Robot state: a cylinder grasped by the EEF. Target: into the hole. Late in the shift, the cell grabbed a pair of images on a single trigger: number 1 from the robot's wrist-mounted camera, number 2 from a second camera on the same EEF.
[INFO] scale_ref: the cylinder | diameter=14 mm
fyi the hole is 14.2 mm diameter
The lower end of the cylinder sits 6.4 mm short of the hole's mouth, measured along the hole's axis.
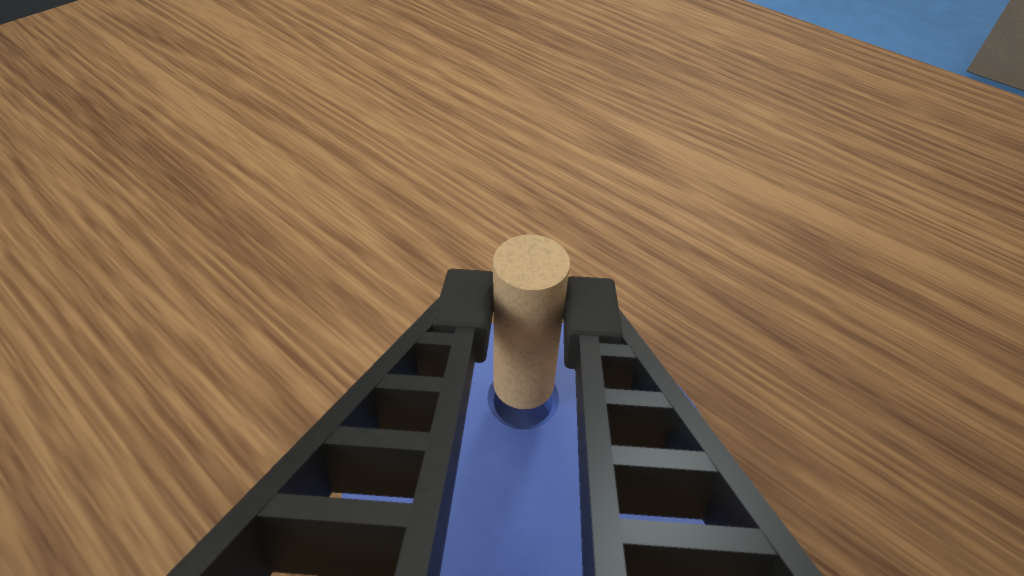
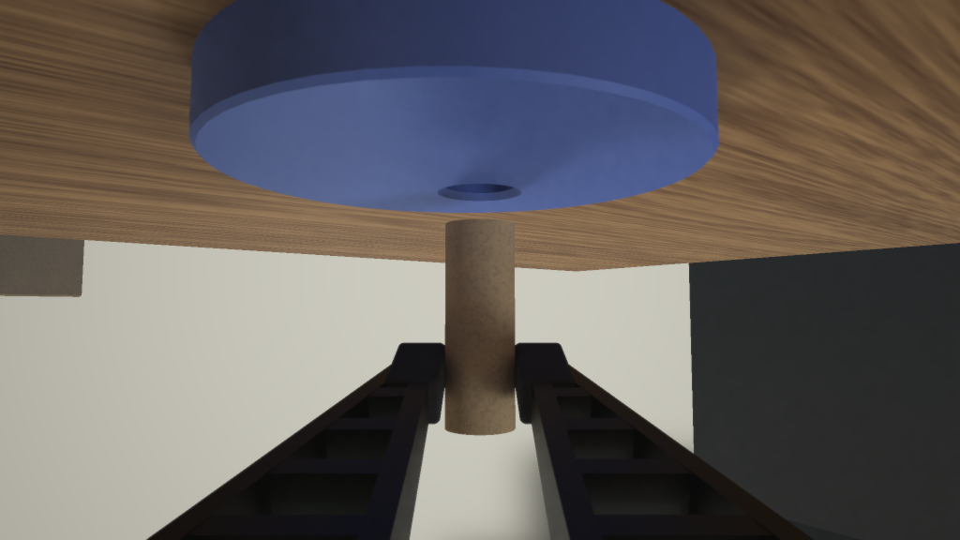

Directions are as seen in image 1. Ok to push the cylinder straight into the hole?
Yes. It's lined up and straight, so push it straight in.
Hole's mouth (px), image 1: (523, 397)
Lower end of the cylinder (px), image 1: (523, 382)
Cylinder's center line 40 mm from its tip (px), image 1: (531, 263)
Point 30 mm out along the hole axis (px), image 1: (528, 319)
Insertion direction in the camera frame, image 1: [-0.02, 0.66, 0.75]
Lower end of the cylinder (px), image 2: (480, 224)
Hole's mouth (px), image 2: (479, 192)
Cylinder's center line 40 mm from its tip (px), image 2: (480, 425)
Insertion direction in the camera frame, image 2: [0.00, -1.00, 0.07]
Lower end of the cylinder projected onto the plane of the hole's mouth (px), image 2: (480, 192)
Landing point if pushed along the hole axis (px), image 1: (522, 397)
